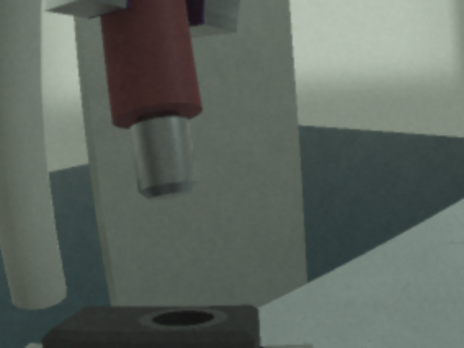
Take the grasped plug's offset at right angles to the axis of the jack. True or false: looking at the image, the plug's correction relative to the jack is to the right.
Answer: True
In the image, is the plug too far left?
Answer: Yes
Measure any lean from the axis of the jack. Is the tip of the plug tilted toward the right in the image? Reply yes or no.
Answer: yes
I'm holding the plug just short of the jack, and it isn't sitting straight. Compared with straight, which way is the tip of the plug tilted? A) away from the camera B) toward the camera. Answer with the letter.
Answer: B
